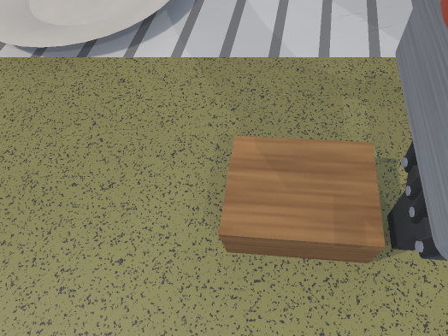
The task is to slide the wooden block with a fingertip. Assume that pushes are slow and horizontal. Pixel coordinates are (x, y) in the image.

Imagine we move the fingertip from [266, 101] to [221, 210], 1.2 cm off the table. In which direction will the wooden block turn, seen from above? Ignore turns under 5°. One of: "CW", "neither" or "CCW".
CCW
